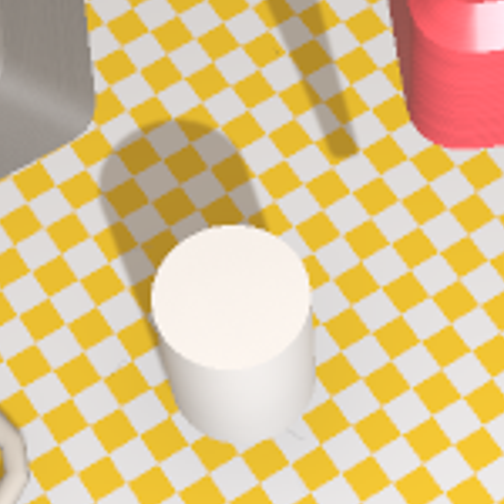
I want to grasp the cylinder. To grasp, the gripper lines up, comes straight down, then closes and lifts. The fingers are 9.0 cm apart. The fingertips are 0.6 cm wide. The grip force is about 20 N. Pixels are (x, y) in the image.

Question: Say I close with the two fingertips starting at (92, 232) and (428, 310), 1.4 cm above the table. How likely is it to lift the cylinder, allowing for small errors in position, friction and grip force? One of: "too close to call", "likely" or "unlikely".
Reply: unlikely
